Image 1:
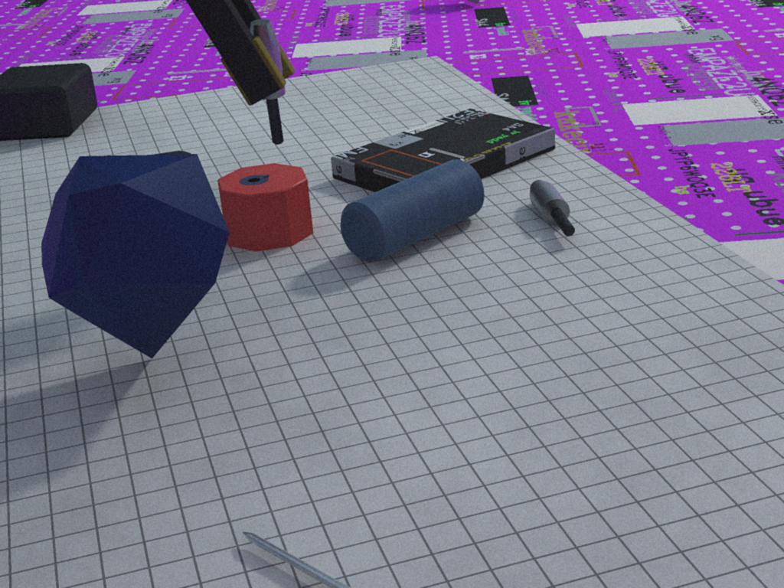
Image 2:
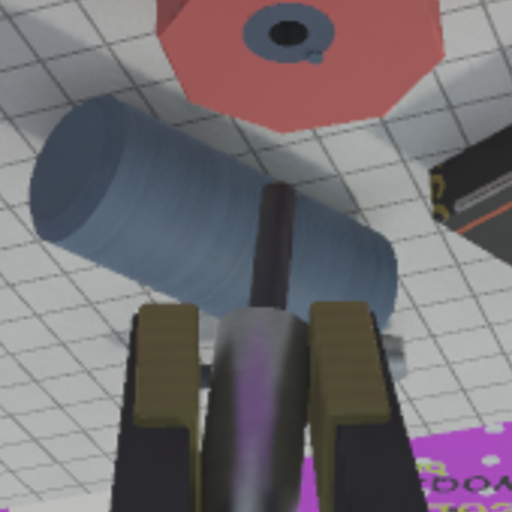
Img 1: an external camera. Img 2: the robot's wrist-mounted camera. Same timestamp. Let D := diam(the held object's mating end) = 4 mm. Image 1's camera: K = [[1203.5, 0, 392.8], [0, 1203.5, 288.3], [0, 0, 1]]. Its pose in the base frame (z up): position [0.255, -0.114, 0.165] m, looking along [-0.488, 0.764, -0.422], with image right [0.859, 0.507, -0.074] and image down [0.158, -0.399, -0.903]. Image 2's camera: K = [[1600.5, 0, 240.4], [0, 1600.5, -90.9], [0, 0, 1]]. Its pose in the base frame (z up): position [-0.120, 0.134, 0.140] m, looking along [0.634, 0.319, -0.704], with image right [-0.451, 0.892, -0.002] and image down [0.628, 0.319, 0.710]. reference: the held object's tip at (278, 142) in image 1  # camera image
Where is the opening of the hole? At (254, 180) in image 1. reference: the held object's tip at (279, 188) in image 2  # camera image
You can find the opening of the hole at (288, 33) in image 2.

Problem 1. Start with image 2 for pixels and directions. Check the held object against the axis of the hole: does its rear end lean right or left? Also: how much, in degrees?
Left, 5.7°
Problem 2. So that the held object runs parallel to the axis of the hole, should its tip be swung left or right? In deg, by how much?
Left, 5.7°
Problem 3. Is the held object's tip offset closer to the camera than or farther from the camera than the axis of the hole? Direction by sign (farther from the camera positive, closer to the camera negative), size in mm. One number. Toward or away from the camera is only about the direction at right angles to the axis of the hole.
10
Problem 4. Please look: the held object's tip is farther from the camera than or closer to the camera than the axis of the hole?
Farther
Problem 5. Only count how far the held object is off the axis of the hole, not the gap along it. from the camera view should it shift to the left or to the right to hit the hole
to the right
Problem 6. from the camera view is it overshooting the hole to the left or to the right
to the left
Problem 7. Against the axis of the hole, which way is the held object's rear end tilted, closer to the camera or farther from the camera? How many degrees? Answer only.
Closer, 0.6°
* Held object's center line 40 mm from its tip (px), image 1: (261, 31)
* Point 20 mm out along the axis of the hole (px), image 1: (246, 125)
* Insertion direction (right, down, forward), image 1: [0.07, 0.90, 0.42]
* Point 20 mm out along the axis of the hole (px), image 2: (292, 182)
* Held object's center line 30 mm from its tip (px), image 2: (253, 442)
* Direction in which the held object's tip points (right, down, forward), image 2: [0.10, -0.70, 0.71]
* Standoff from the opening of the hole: 14 mm
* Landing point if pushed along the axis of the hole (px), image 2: (278, 91)
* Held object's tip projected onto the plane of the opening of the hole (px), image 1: (282, 179)
